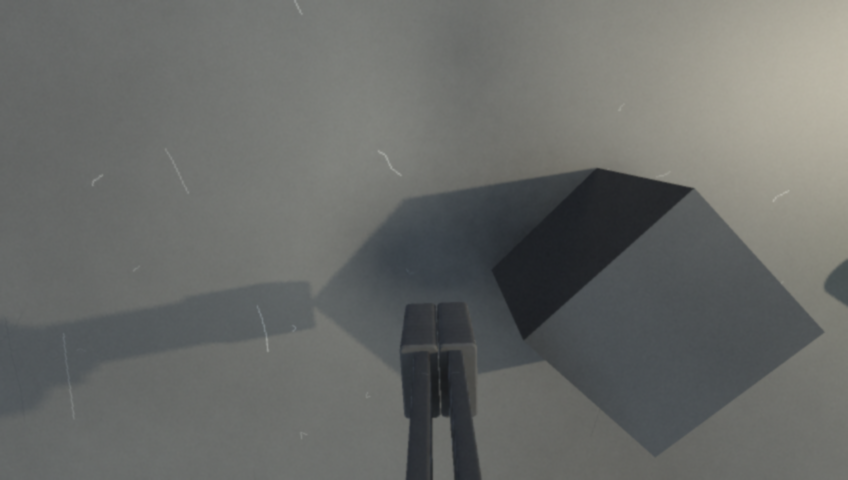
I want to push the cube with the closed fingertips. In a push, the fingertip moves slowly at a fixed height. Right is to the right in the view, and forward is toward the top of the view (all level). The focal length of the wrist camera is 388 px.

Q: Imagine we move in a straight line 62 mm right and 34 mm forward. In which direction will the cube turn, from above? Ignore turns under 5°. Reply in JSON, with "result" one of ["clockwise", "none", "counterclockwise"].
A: {"result": "clockwise"}

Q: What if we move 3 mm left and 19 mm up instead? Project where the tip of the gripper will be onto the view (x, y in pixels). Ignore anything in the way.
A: [429, 367]

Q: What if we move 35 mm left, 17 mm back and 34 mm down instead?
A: [352, 329]

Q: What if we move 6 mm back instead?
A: [437, 349]
